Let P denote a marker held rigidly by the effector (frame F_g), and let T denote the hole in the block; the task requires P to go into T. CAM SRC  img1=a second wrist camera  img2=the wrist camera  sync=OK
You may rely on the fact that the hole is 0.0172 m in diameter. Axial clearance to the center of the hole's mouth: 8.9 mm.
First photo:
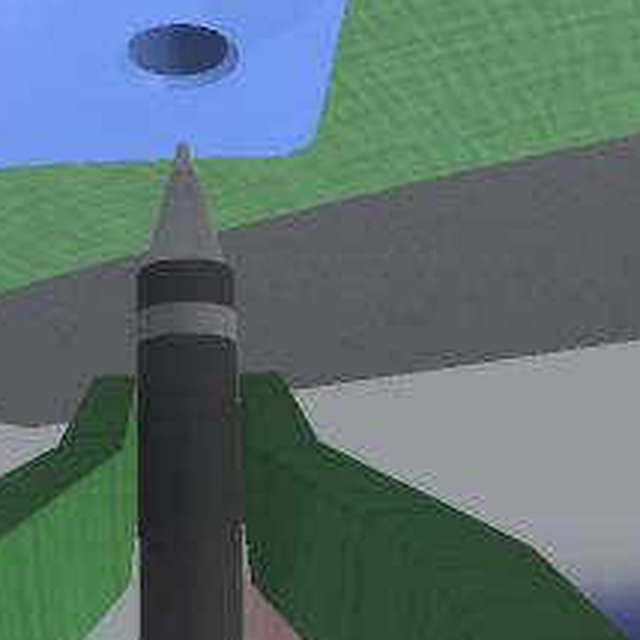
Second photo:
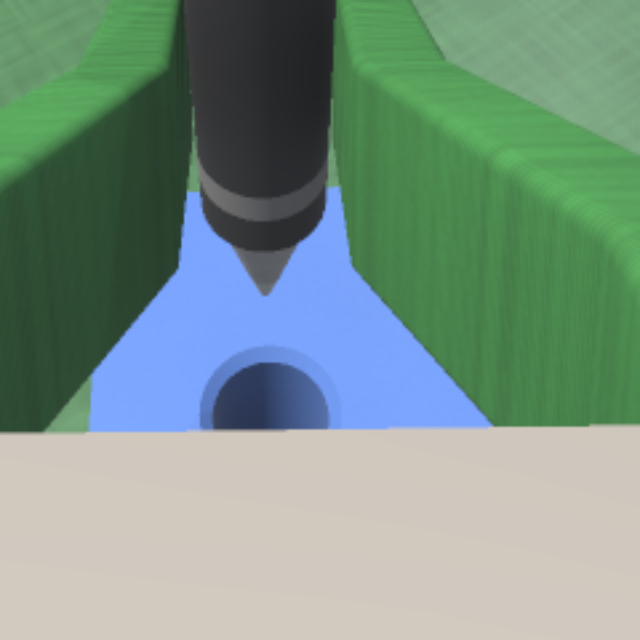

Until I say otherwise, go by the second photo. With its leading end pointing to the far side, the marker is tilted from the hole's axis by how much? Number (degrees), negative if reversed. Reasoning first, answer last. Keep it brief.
If it were straight, the marker would be seen about 29° from end-on
It's seen about 29° from end-on
Its back end leans 29 - 29 = 0°
=> 0
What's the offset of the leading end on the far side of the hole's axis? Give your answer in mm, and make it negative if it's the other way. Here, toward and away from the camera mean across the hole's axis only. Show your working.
The second photo: leading end at (265, 290), hole at (270, 411)
The first photo: leading end at (182, 144), hole at (177, 58)
Let g be the gap along the axis, d the offset away from the second photo's camera, and s the offset to the right in the second photo
s ≈ -0.5 mm
In the second photo it looks 17.1 mm out along the axis: 0.4 g + 0.92 d = 17.1
In the first photo it looks 15.5 mm out along the axis: 0.84 g + 0.55 d = 15.5
Solving: g = 8.8 mm, d = 14.8 mm
=> 14.8
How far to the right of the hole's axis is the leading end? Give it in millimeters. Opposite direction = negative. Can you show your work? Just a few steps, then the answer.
Leading end at (265, 290), hole at (270, 411)
Gap along the axis ≈ 8.9 mm
Pushed straight in, it lands at (265, 319)
Its miss has a component of 3.1 px left
Scale that way ≈ 6.66 px/mm
Offset = 3.1 / 6.66 = 0.5 mm
=> -0.5
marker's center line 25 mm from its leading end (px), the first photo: (185, 274)
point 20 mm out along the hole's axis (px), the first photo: (180, 162)
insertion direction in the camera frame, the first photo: [-0.02, -0.98, 0.19]
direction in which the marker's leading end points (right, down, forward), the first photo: [-0.02, -0.98, 0.19]
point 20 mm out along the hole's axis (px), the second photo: (269, 348)
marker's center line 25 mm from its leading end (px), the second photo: (263, 197)
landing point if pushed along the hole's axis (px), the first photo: (181, 101)
